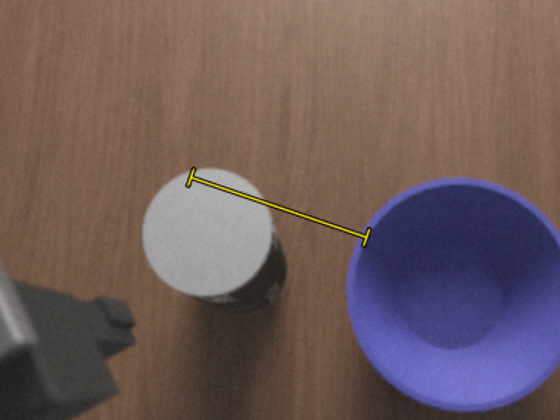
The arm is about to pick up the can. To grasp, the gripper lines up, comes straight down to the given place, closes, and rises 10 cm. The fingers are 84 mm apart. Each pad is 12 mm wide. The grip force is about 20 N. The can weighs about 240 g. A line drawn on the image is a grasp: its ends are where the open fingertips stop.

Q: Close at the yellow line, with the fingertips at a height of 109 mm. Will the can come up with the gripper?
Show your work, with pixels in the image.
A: Open fingertips: [190, 177] and [366, 237]
Way in: clear.
The fingers overlap it by 25 mm from their tips.
They only catch its edge, so the first finger pushes it aside.
Answer: No.
